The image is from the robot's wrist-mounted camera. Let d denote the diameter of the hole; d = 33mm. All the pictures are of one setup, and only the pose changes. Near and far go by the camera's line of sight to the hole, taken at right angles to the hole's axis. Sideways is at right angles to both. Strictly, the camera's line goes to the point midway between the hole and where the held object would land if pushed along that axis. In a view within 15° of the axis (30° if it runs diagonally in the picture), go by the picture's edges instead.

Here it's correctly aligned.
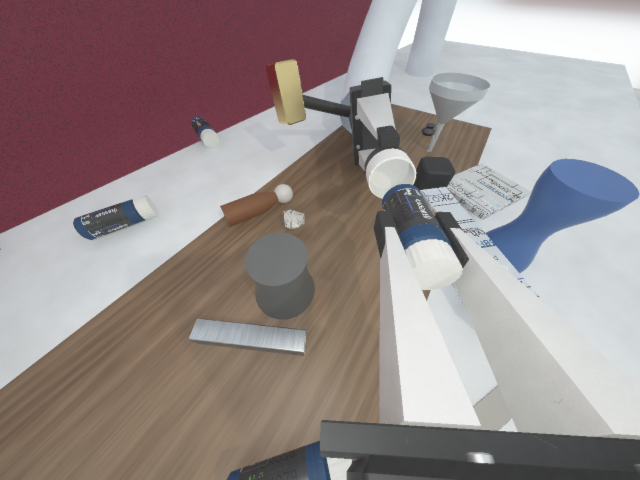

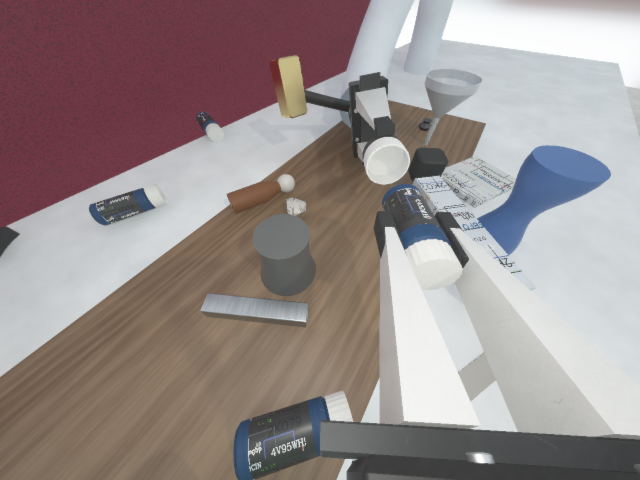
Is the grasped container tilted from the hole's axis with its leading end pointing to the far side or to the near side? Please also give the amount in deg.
0°
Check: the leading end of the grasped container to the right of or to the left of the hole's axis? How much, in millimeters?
Left, 1.2 mm
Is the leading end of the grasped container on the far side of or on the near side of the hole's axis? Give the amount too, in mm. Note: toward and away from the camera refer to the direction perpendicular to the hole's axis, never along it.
Far side, 1.8 mm
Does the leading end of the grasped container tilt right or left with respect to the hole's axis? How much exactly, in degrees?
0°
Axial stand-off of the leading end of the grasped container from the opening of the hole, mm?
46.3 mm
